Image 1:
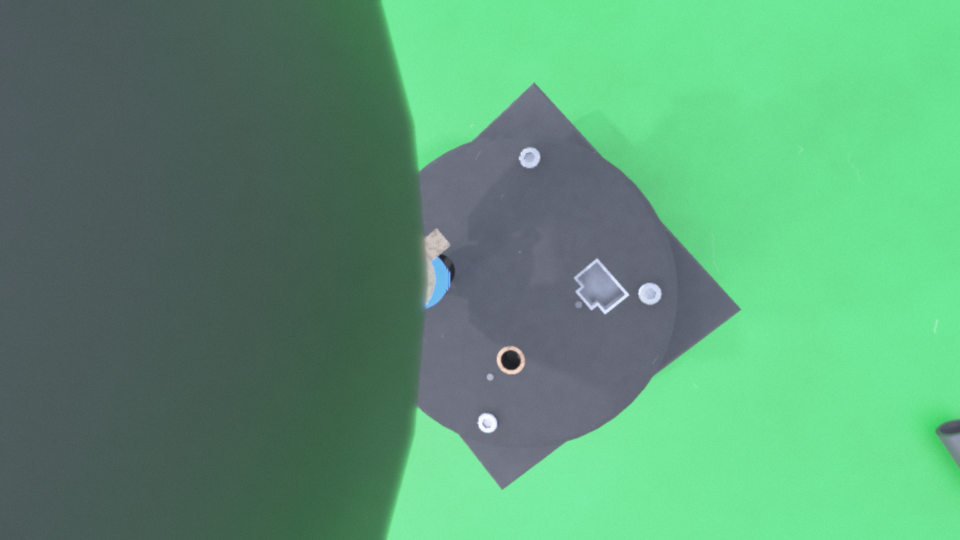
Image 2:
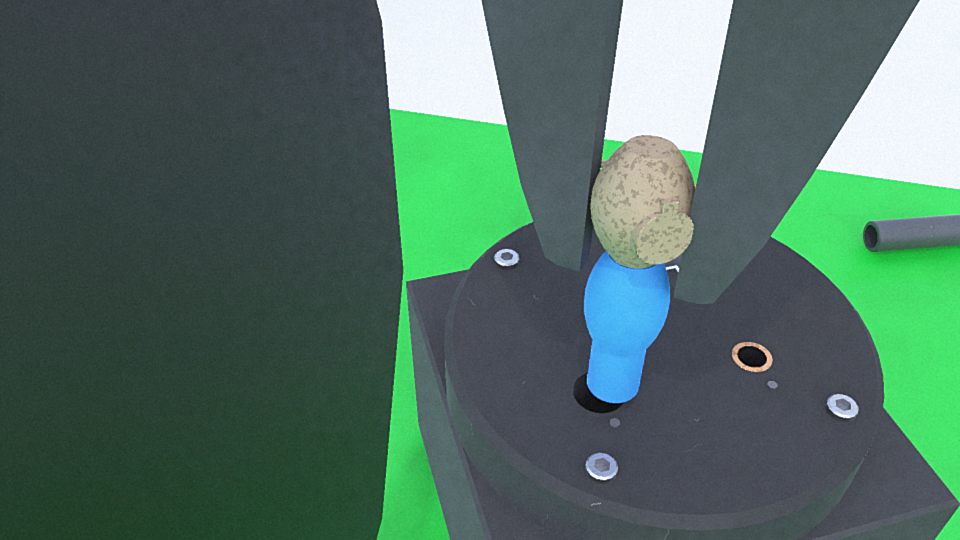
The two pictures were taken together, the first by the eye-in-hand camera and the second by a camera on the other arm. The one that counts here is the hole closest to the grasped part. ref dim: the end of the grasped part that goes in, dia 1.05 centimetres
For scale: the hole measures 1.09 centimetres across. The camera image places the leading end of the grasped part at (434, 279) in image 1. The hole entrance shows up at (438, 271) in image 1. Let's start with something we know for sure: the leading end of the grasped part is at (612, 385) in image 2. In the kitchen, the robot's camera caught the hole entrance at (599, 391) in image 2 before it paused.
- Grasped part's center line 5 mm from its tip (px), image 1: (431, 279)
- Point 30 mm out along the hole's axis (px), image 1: (401, 272)
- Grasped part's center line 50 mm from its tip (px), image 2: (648, 168)
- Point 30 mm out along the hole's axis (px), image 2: (615, 287)
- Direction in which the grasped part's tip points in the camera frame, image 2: [-0.02, 0.81, 0.59]
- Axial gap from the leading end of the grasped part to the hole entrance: 3 mm
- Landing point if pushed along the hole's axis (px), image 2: (610, 396)
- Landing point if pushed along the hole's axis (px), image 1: (437, 279)
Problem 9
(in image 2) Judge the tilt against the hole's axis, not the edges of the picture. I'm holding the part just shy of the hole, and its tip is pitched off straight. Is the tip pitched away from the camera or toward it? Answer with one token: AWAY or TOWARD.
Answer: TOWARD
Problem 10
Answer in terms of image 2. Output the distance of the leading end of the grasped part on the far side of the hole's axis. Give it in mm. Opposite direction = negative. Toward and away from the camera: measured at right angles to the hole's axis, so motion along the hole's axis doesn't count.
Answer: -1
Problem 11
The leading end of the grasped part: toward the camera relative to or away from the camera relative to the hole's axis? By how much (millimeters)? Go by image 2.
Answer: Toward, 1 mm
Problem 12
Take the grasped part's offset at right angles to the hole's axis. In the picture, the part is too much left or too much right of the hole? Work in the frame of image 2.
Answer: Too much right
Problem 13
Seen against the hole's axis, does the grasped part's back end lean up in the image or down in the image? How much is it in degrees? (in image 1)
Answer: Up, 1 degree
